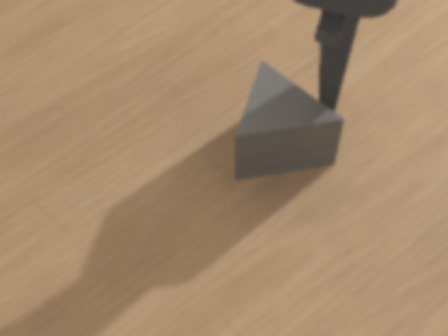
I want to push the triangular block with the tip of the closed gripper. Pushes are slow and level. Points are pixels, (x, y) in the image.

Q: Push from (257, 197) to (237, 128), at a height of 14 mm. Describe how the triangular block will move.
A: It slides, and turns clockwise by about 60° (seen from above).
